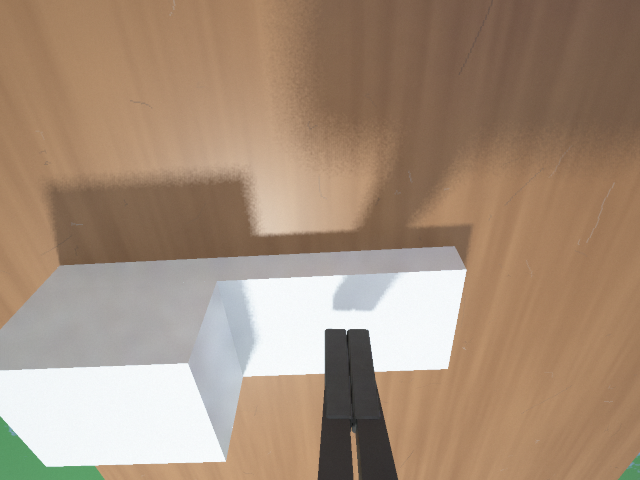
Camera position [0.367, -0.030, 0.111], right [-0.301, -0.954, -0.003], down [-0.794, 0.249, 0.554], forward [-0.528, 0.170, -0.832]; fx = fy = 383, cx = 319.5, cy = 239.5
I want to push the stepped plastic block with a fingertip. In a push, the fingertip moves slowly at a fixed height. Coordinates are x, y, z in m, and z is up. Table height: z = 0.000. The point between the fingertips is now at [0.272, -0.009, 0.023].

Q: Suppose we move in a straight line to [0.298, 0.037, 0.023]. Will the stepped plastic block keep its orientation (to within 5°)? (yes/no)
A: no

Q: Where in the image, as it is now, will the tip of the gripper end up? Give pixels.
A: [184, 310]

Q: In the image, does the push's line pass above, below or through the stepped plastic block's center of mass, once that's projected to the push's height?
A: Above it
